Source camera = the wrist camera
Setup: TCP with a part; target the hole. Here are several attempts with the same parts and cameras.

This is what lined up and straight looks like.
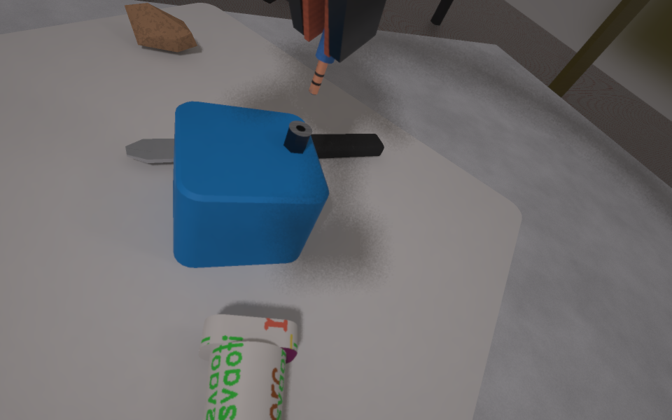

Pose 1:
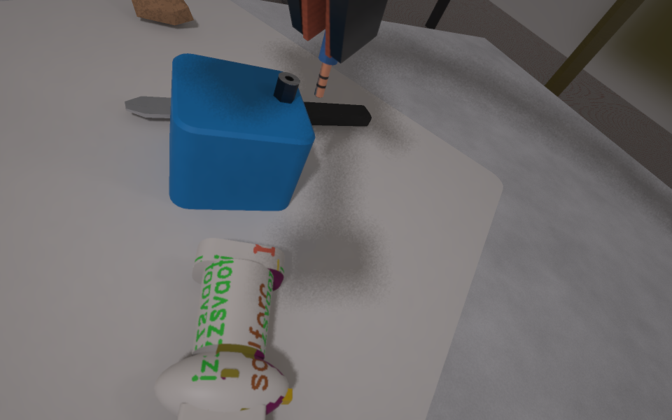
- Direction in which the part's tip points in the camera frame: [-0.26, 0.66, 0.71]
